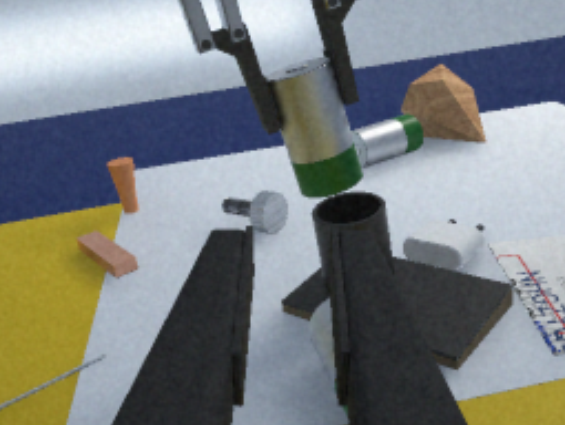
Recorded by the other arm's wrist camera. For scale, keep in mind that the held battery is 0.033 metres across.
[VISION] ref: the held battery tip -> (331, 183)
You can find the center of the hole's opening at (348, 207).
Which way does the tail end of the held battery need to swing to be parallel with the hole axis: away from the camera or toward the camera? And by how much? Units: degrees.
3 deg toward
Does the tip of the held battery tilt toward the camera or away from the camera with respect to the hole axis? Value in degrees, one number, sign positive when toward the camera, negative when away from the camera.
3
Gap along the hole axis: 16 mm
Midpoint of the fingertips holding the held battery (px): (310, 115)
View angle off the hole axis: 63 deg
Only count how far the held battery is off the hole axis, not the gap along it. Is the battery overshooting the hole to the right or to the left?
left
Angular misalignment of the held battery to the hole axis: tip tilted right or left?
Right
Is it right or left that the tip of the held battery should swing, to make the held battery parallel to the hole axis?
Left
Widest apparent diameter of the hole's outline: 65 px
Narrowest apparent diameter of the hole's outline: 29 px
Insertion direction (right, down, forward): [0.17, 0.89, 0.42]
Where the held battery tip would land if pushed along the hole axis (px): (336, 210)
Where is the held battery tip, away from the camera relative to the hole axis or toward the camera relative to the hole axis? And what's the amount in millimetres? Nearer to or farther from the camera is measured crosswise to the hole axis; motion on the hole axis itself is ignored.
Can't tell exactly from this view: probably between 10 mm toward and 2 mm away. A closer look or another angle would help.
